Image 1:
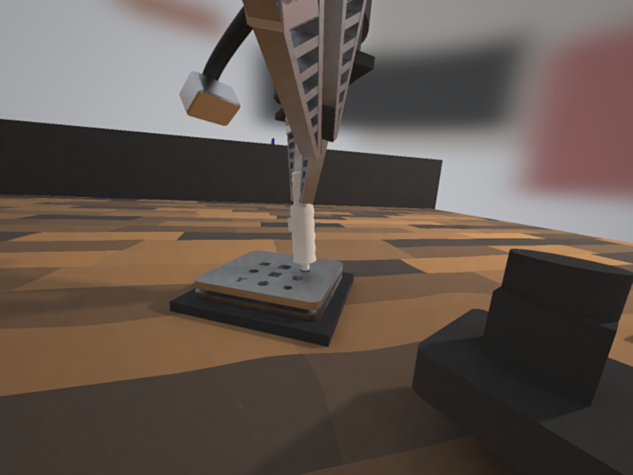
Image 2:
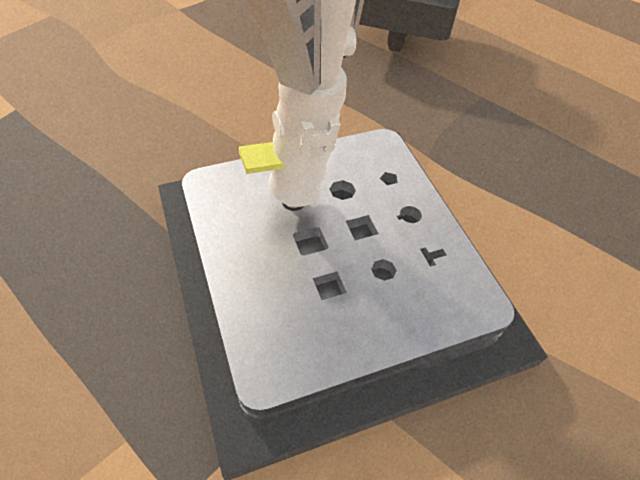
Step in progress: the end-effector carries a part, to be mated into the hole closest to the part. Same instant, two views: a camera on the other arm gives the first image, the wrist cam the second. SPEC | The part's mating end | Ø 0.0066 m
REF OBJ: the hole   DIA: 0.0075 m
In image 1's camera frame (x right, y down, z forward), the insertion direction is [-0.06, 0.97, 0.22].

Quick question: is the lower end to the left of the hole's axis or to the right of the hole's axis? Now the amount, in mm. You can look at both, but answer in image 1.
0.1 mm right
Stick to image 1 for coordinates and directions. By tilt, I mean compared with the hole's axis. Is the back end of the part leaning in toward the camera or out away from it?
toward
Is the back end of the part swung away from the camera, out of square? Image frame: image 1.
No
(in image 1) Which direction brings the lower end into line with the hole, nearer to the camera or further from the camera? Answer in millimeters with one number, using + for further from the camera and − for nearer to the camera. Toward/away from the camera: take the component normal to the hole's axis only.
-0.2
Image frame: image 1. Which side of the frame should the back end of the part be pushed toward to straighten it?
Right
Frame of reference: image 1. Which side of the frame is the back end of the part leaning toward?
Left
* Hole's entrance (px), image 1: (305, 270)
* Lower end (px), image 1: (305, 269)
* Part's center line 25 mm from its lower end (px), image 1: (303, 239)
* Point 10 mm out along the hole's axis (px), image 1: (305, 258)
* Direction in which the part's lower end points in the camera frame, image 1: [0.03, 0.96, 0.29]
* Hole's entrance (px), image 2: (293, 201)
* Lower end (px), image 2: (293, 200)
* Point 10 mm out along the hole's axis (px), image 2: (293, 181)
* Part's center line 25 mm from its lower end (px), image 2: (302, 147)
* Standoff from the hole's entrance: 0.9 mm
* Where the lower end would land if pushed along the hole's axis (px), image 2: (293, 202)
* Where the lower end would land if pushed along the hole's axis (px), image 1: (305, 270)
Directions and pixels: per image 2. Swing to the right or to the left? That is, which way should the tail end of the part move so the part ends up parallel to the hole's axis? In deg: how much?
6° left
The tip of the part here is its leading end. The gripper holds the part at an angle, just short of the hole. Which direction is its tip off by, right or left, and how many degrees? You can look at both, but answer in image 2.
Left, 6 degrees
